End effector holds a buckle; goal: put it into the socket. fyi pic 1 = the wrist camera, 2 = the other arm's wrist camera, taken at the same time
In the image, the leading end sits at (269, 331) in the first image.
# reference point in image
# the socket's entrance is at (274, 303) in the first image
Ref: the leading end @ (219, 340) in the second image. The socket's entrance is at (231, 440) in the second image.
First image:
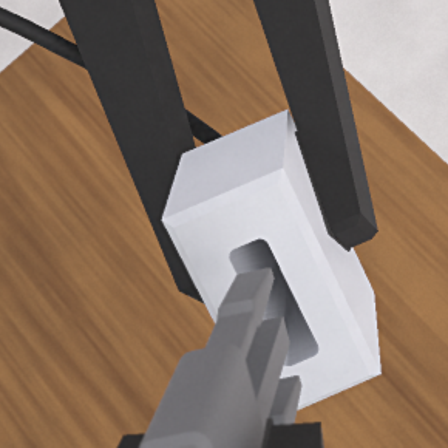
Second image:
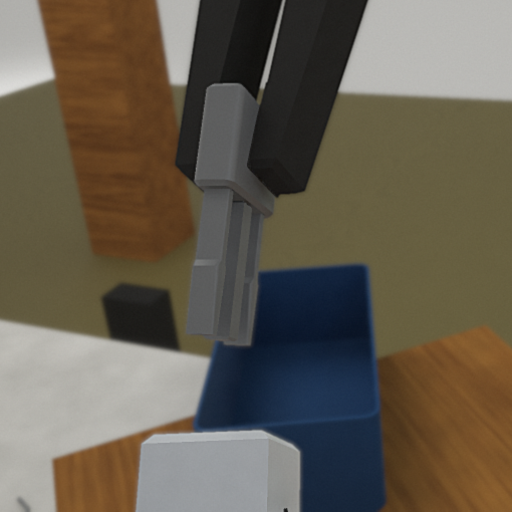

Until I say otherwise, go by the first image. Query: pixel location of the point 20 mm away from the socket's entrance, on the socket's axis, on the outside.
(269, 365)
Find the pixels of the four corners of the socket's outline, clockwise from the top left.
(226, 252), (264, 236), (321, 352), (284, 369)
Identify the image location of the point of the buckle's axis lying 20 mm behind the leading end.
(246, 399)
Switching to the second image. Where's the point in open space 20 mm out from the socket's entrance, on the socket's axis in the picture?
(235, 341)
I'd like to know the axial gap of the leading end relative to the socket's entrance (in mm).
19.3 mm
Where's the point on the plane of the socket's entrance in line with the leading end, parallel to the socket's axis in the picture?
(215, 438)
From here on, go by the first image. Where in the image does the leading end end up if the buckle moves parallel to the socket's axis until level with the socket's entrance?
(274, 274)
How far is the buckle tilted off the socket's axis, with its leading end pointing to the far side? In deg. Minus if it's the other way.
2
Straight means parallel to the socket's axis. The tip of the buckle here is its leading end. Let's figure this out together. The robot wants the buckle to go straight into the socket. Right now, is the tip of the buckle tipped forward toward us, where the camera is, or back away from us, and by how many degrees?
Back away from us, 2 degrees.
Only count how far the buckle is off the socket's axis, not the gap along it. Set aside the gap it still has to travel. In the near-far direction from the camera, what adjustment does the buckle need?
Move it farther from the camera.
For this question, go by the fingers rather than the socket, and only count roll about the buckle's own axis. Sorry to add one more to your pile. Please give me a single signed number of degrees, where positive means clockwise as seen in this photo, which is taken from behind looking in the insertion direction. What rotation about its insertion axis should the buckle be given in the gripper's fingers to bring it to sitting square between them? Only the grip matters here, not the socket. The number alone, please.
9
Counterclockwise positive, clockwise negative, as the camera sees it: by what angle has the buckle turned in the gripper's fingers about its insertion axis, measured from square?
9°
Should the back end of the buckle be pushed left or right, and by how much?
Right, 7°
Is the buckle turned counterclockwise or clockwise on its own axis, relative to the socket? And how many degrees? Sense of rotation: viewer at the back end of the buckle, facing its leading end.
clockwise, 10°
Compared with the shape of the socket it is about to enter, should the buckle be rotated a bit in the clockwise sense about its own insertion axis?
No
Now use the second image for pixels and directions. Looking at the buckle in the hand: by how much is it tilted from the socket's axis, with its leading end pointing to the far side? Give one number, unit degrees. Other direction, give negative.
6
